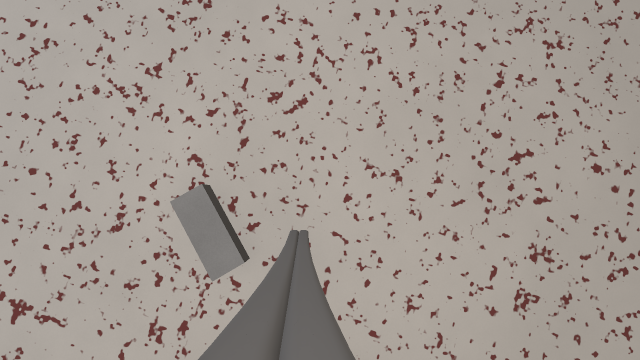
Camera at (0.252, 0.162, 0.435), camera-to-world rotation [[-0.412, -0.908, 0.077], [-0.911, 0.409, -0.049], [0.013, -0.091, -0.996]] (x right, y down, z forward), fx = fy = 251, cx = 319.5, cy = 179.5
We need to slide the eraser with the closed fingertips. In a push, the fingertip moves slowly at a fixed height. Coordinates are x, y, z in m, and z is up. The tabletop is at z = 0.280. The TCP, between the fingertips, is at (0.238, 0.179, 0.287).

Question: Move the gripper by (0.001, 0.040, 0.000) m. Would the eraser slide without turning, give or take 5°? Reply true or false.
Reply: false

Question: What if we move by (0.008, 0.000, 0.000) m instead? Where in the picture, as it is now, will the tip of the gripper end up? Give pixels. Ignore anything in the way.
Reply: (293, 225)

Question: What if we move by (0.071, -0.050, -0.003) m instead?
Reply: (327, 97)

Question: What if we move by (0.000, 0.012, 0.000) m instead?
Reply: (280, 246)
